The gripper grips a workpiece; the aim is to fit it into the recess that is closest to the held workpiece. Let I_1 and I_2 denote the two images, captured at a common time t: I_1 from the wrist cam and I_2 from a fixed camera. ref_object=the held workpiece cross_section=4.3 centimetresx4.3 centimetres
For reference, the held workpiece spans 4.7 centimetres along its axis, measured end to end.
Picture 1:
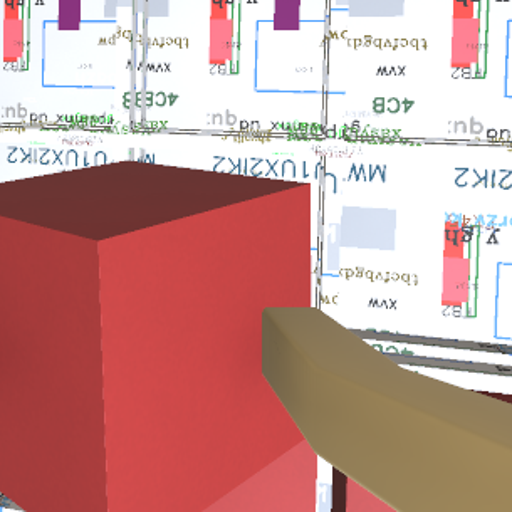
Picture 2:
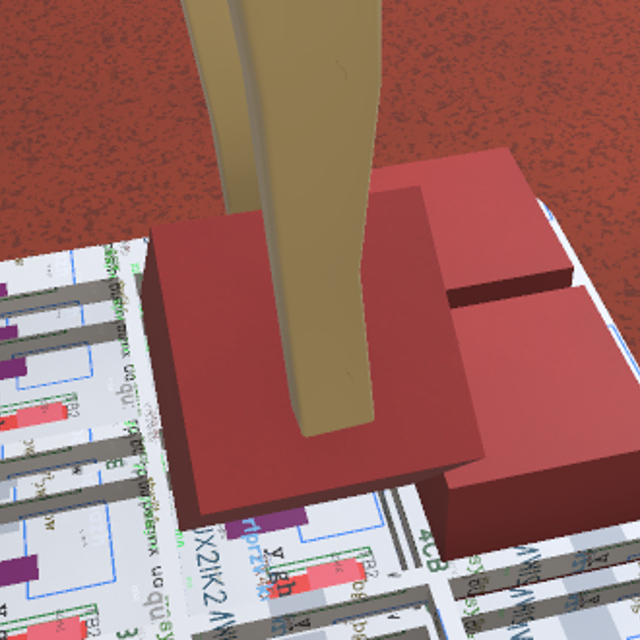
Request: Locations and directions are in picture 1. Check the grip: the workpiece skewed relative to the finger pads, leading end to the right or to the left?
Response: Right
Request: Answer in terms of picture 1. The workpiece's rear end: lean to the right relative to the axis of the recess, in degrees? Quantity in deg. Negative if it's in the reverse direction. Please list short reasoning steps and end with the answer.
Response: Leading end at [210, 282]
30 mm back along its center line: [92, 326]
If it were straight, that would be at [191, 334]
The difference has a component of 104.5 px to the left
At about 6.34 px/mm, that's 104.5 / 6.34 = 16.5 mm
Its rear end leans asin(16.5 / 30) = 33° that way, so its leading end points to the right
Answer: -33
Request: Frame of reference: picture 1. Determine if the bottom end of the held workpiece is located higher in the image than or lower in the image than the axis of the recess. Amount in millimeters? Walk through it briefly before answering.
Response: Leading end at [210, 282], recess at [220, 248]
Gap along the axis ≈ 31.0 mm
Pushed straight in, it lands at [222, 247]
Its miss has a component of 1.0 px toward the top of the picture
Scale that way ≈ 4.28 px/mm
Offset = 1.0 / 4.28 = 0.2 mm
Answer: Higher, 0.2 mm
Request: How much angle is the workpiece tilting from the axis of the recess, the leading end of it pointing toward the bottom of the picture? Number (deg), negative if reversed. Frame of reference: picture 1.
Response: -3
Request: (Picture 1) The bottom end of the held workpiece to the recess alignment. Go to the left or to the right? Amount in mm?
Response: Left, 0.4 mm
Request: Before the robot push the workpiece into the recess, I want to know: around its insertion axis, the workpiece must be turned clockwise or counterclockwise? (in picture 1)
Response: Clockwise
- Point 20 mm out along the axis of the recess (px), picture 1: [213, 269]
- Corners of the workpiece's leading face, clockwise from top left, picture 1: [127, 160], [310, 183], [313, 433], [133, 358]
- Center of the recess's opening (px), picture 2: [283, 494]
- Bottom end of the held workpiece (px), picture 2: [274, 390]
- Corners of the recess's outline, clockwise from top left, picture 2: [158, 429], [364, 389], [423, 566], [188, 616]
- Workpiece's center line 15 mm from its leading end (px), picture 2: [285, 377]
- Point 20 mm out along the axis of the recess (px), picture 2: [278, 430]
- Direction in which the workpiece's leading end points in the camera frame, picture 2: [-0.16, 0.32, 0.93]
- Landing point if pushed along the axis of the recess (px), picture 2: [281, 492]
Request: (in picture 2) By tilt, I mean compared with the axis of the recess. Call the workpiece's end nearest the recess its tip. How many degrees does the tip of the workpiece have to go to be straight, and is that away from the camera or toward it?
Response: 33°, toward the camera
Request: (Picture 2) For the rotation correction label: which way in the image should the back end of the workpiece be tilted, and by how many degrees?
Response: Left, 8°
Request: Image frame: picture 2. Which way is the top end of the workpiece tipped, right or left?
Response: It's tipped right.
